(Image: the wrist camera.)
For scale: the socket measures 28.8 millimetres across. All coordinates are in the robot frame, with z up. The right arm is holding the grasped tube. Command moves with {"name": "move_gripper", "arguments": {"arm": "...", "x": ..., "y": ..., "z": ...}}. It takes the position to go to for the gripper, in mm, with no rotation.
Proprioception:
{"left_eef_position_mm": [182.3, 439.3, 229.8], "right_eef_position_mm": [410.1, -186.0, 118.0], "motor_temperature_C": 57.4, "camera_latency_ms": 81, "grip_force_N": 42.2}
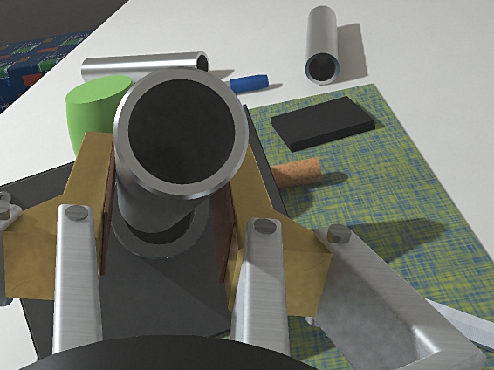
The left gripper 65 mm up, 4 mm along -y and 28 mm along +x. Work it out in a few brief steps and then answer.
Now at [182.3, 439.3, 229.8]
Move by [28.0, -4.0, 65.0]
x: 182.3 + 28.0 = 210.3
y: 439.3 - 4.0 = 435.3
z: 229.8 + 65.0 = 294.8
Answer: {"name": "move_gripper", "arguments": {"arm": "left", "x": 210.3, "y": 435.3, "z": 294.8}}
